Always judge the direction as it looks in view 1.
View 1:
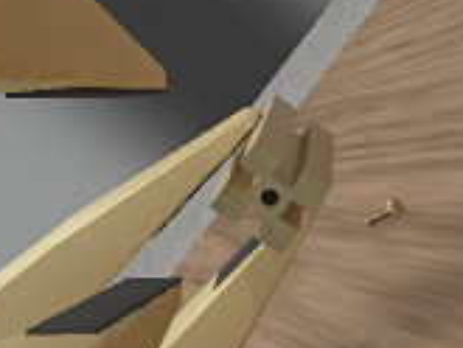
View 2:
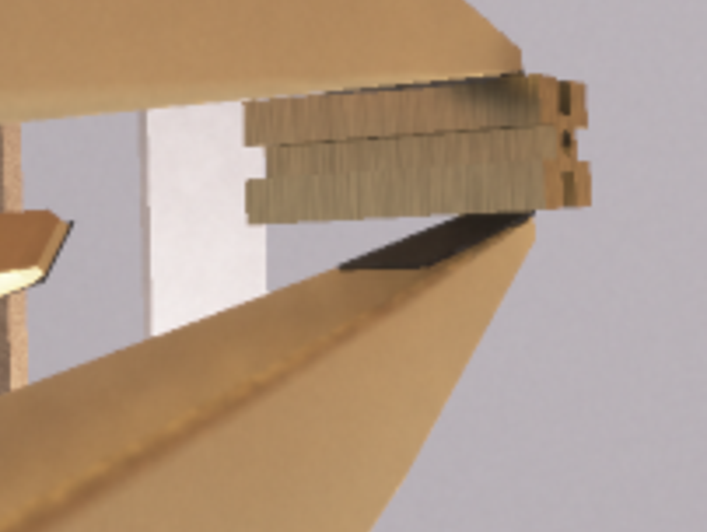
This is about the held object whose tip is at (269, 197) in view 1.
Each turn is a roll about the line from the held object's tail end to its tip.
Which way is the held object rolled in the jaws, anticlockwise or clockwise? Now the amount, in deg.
anticlockwise, 7°

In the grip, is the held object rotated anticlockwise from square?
yes
